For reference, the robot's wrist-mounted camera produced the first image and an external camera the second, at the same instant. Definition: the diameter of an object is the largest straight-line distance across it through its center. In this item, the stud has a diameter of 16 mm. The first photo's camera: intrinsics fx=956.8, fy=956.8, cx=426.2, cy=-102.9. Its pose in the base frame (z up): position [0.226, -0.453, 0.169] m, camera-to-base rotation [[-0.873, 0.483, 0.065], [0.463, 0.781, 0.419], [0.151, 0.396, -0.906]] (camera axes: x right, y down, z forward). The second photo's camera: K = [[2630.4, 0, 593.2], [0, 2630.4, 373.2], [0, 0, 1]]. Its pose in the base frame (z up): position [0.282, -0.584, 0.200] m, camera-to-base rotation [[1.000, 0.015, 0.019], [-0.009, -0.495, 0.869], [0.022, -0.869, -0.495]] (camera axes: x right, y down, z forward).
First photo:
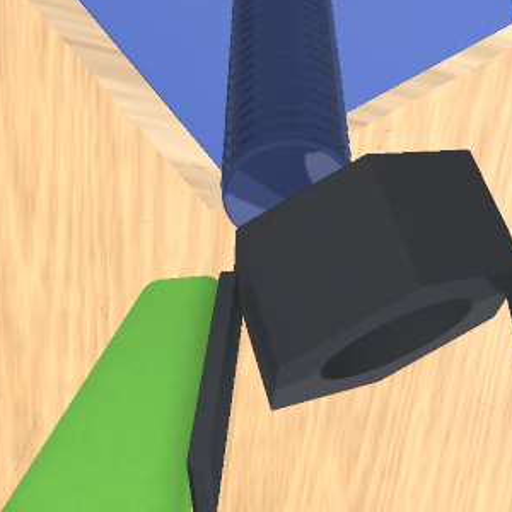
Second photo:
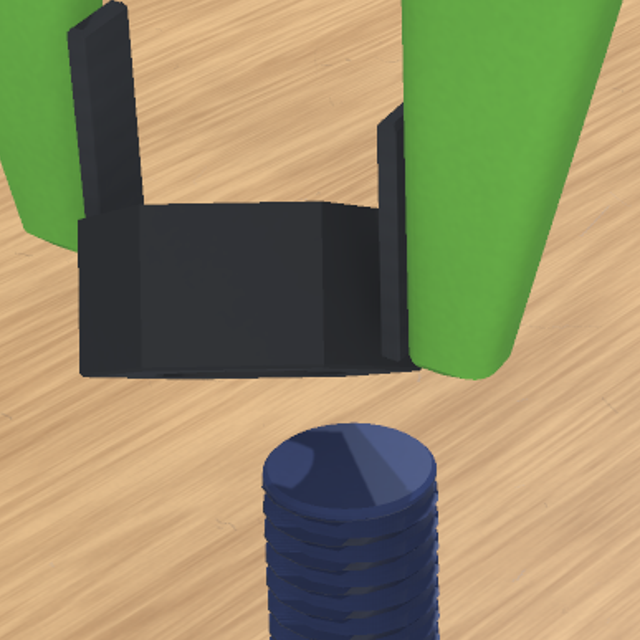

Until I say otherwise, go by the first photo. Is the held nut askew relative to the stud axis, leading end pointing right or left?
Left
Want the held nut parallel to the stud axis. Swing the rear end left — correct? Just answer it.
Yes
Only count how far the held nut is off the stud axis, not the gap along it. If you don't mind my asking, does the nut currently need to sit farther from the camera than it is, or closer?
farther
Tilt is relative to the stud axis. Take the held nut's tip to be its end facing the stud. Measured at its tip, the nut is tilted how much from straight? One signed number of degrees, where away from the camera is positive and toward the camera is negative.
-28°
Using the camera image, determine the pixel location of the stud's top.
(288, 195)
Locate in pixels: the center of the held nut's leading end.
(350, 215)
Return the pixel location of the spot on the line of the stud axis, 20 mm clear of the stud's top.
(292, 332)
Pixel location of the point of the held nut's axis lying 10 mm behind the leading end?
(384, 304)
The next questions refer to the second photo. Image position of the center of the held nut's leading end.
(251, 374)
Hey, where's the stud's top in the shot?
(349, 464)
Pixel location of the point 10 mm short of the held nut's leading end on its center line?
(250, 258)
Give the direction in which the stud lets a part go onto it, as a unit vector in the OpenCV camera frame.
[-0.02, 0.87, 0.49]
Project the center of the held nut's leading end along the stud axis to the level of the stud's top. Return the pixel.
(256, 469)
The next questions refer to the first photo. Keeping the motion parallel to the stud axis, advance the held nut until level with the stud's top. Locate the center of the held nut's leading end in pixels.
(343, 157)
